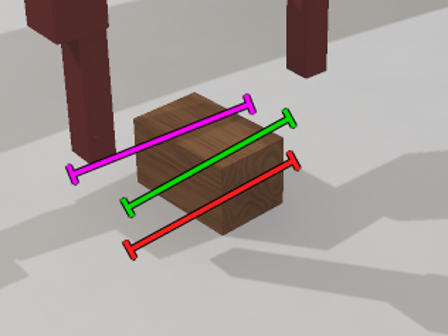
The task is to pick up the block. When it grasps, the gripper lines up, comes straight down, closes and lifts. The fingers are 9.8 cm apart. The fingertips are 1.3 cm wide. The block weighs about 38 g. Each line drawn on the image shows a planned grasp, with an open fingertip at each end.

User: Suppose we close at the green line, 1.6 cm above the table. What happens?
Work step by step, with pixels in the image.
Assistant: Open fingertips: (127, 207) and (289, 118)
Way in: clear.
The fingers overlap it by 1.6 cm from their tips.
Width at the pads: 3.4 cm
Once gripped, the pads press on it head-on.
Weight: about 38 g
Center of mass: (208, 160), 0.2 cm horizontally from the middle of where it's gripped
The pads can hold that.
Answer: It's held firmly, and lifts cleanly.
